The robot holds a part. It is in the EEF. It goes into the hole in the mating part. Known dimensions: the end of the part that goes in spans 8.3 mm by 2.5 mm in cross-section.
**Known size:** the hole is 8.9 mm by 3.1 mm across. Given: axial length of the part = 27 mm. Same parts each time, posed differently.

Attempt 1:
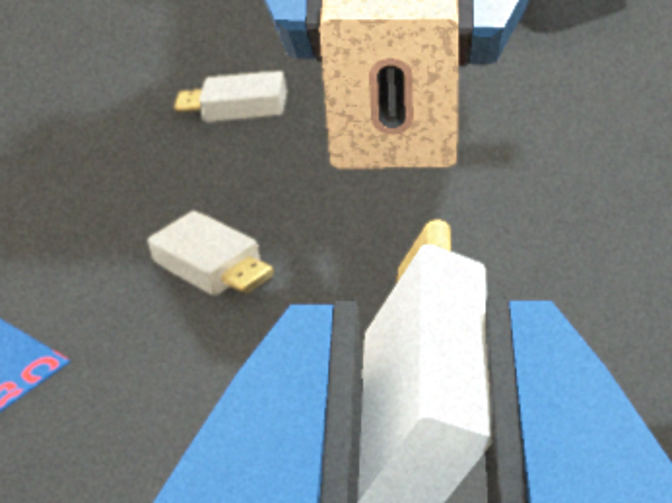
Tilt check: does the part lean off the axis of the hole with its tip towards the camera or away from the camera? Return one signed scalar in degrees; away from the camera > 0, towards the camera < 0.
4

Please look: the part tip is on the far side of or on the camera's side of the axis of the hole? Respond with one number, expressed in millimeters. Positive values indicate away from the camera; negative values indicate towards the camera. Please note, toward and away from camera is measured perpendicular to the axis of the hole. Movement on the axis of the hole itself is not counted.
1

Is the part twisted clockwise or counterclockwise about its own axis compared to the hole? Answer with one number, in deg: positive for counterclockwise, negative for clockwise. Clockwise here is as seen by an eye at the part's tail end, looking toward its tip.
-27
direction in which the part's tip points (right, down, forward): [-0.02, -0.59, 0.81]

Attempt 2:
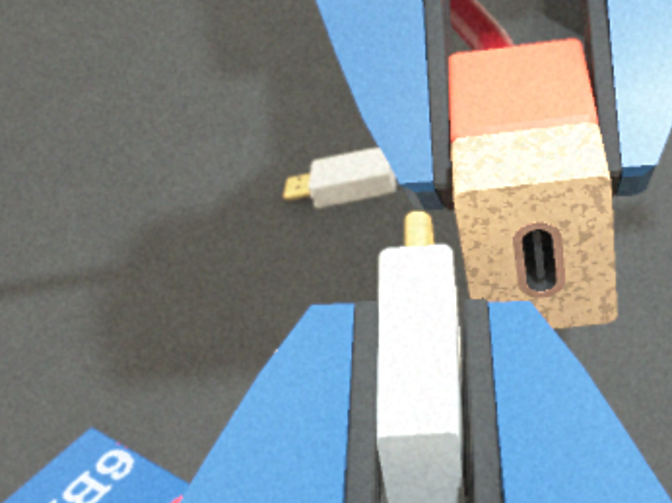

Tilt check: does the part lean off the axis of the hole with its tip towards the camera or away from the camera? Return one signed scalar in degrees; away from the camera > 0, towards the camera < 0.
0

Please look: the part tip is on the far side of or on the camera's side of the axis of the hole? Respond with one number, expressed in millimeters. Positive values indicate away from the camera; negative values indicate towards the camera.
-4

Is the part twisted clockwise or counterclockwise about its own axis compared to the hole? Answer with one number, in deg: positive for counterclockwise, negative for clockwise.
-3
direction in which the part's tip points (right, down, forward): [-0.03, -0.65, 0.76]

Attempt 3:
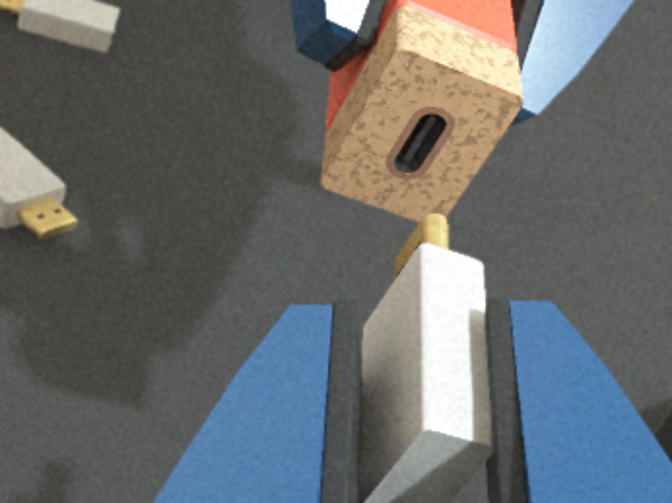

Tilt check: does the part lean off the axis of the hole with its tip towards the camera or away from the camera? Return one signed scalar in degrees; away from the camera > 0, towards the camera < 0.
0

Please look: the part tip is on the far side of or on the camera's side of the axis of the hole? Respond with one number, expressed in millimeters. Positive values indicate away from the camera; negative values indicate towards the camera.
0

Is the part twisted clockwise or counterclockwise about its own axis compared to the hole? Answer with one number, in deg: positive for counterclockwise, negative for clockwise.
0
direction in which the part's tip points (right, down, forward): [-0.03, -0.65, 0.76]

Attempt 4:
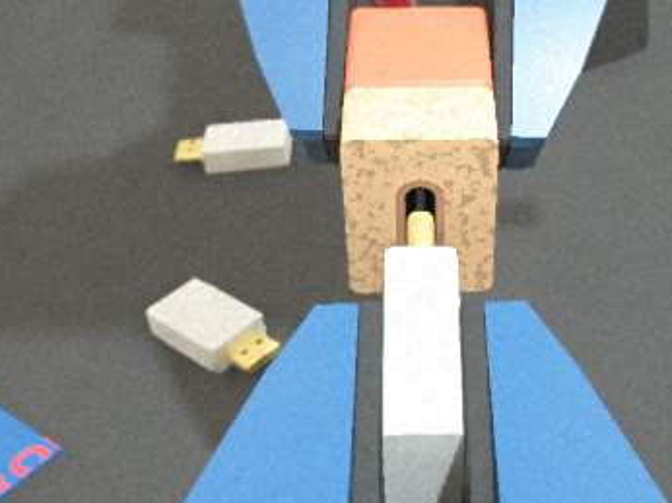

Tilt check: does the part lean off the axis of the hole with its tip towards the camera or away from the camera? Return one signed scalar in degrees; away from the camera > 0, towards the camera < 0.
0

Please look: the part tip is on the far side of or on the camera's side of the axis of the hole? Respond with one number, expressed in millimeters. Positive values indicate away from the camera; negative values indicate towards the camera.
0

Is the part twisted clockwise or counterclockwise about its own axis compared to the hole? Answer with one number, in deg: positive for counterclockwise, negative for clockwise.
0
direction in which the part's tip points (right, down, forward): [-0.03, -0.65, 0.76]

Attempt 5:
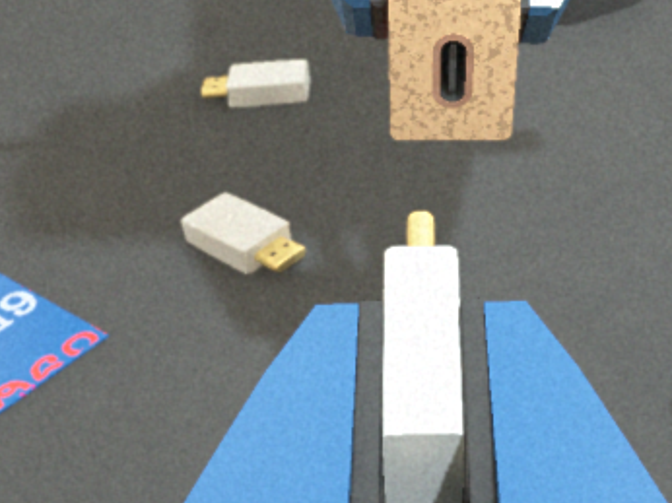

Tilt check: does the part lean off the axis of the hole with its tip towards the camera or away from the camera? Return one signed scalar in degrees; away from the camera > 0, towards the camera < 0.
0

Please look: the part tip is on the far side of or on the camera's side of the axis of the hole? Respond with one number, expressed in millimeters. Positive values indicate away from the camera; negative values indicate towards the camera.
-1

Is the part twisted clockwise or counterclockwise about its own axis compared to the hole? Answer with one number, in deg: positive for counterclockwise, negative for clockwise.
1
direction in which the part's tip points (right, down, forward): [-0.03, -0.65, 0.76]

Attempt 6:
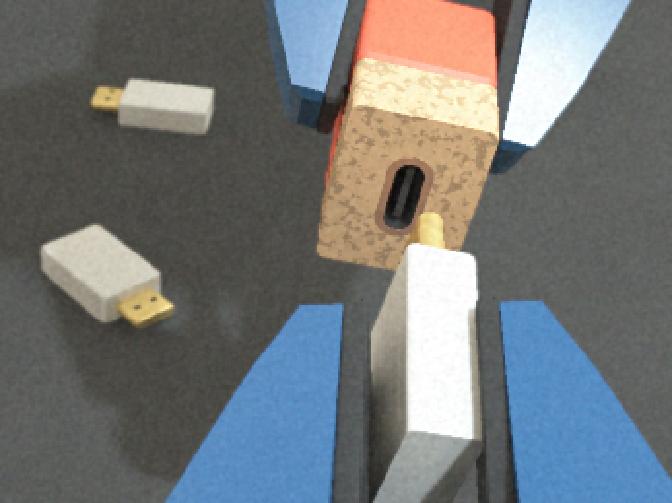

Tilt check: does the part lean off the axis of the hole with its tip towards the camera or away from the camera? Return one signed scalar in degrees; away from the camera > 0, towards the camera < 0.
-1

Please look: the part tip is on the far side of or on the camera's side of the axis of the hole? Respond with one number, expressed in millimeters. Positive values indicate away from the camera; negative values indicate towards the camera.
0

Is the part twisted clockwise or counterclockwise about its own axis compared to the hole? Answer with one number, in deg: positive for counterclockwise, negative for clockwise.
-3
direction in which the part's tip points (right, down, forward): [-0.03, -0.65, 0.76]

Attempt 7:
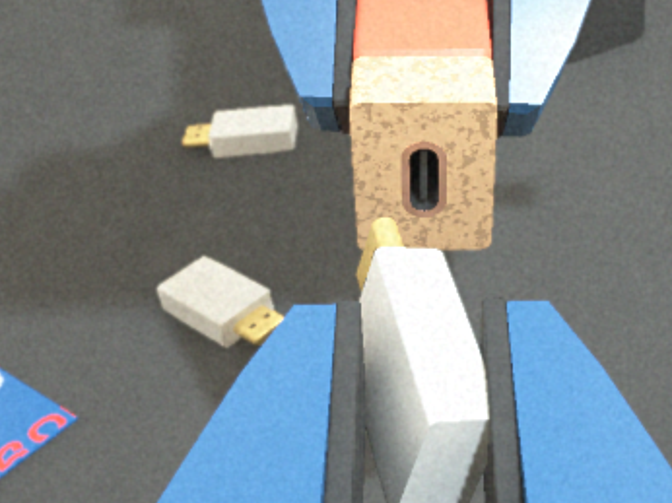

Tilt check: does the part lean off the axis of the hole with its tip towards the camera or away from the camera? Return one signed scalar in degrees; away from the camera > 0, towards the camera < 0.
3

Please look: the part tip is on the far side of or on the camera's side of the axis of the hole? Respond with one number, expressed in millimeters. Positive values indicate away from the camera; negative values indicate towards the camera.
-1

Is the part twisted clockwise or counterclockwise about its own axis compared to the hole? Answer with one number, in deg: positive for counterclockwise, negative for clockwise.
-16
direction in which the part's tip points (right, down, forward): [-0.26, -0.60, 0.76]

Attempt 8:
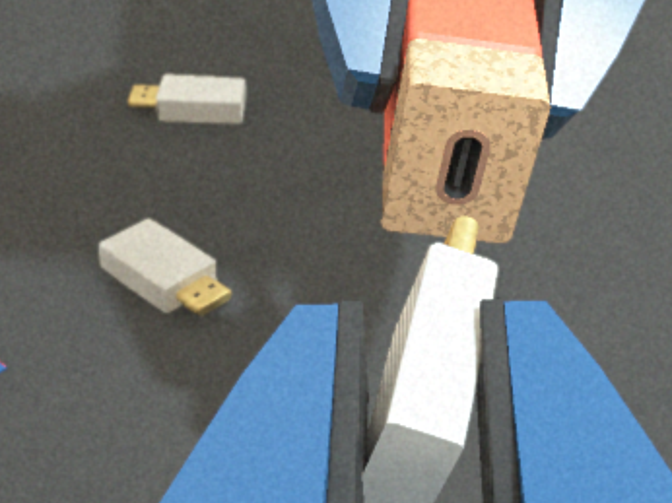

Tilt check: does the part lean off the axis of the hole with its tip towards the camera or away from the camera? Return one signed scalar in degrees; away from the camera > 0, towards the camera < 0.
2

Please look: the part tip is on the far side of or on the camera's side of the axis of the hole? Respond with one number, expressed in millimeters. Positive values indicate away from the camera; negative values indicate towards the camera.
-2

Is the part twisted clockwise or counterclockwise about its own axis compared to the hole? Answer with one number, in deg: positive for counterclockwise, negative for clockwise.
-7
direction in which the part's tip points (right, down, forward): [0.15, -0.62, 0.77]
